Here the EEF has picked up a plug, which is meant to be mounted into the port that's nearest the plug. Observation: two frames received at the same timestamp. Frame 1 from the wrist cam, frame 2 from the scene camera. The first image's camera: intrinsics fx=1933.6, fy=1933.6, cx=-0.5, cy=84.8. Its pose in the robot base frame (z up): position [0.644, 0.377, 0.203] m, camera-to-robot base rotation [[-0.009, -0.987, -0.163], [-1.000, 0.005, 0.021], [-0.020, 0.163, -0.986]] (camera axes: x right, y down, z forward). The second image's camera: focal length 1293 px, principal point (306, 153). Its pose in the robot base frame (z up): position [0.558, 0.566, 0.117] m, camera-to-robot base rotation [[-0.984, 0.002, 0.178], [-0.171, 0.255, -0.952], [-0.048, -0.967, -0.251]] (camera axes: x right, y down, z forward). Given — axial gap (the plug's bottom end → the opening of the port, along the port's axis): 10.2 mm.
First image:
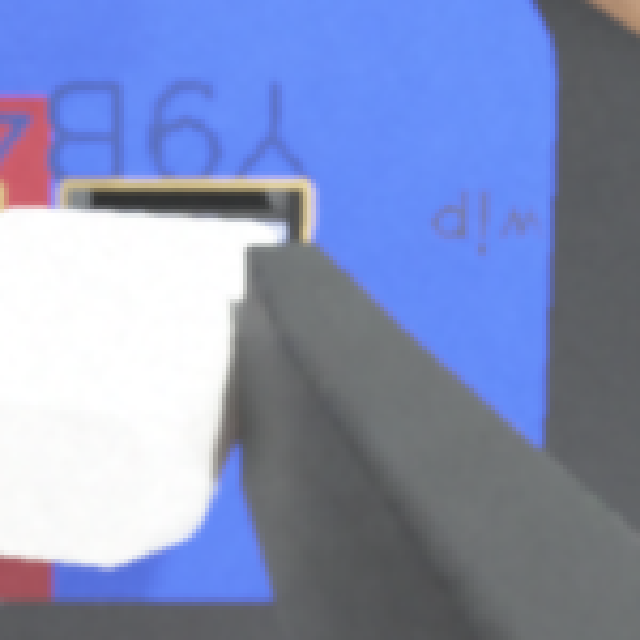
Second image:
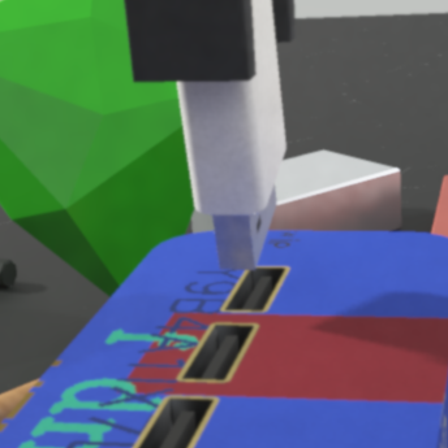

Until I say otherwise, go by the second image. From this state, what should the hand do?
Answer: Swing the plug's back end 3° right and 15° to the far side, pivoting on its tip. Shift the plug 0.7 mm right and 2.4 mm to the far side. Then push it straight in.
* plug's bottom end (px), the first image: (163, 251)
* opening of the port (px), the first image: (185, 223)
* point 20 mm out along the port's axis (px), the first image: (204, 285)
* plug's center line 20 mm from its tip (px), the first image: (106, 322)
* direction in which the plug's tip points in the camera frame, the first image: [0.28, -0.17, 0.94]
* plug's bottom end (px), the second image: (249, 236)
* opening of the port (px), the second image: (256, 288)
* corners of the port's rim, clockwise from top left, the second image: (251, 267), (286, 268), (262, 311), (224, 310)
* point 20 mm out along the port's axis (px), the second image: (249, 174)
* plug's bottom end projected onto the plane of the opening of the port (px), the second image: (253, 293)
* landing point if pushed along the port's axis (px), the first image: (155, 222)

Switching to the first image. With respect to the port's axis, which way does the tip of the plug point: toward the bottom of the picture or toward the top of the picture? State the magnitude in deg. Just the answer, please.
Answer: 1° up
